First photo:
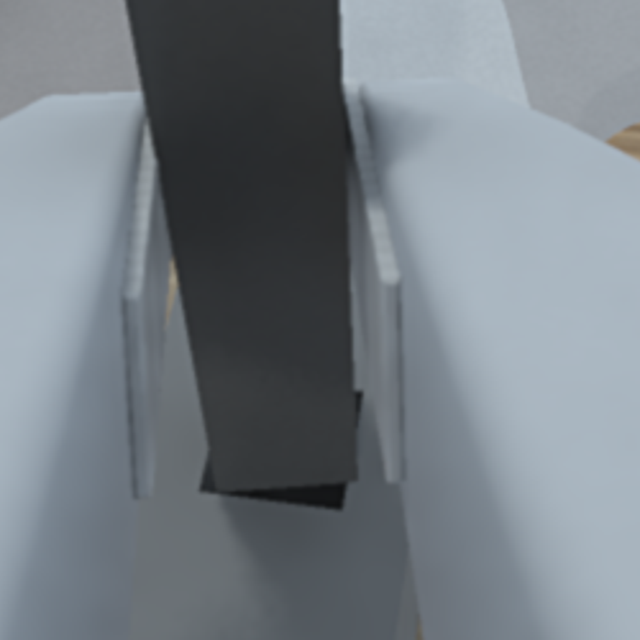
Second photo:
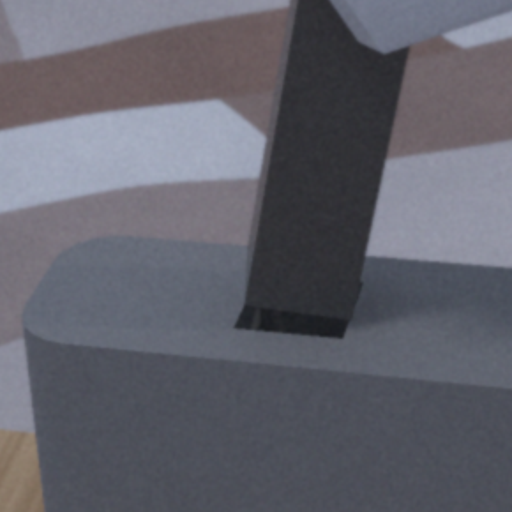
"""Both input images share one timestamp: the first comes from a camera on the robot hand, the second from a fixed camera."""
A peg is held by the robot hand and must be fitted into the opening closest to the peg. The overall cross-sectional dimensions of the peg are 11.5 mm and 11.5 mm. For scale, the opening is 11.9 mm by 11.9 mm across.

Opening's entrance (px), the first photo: (283, 440)
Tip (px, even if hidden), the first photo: (284, 423)
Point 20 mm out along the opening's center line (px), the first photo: (281, 291)
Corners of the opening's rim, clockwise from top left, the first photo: (226, 373), (364, 390), (342, 511), (198, 491)
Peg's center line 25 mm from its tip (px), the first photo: (269, 284)
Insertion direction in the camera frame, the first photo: [-0.04, 0.72, 0.70]
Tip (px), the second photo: (297, 286)
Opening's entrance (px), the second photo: (299, 304)
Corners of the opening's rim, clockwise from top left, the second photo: (259, 272), (364, 281), (343, 339), (233, 328)
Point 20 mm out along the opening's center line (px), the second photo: (293, 140)
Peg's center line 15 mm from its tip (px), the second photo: (320, 167)
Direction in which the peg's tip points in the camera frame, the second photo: [-0.12, 0.85, 0.51]
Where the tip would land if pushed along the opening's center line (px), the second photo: (298, 304)
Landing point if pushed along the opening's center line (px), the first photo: (284, 438)

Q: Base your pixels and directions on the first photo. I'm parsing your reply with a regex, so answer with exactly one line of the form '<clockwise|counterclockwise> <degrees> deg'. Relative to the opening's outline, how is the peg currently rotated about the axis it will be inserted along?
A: counterclockwise 12 deg

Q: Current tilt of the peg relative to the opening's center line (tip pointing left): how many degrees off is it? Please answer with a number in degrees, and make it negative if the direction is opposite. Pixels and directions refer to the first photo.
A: -2

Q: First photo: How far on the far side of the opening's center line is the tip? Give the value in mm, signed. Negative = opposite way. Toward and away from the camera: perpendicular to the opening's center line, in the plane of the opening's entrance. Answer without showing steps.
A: +0.1

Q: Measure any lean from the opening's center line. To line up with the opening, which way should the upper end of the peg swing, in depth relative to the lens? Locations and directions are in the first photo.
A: Away from the lens

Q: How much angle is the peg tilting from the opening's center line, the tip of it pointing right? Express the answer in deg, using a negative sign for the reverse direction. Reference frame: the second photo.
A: -11
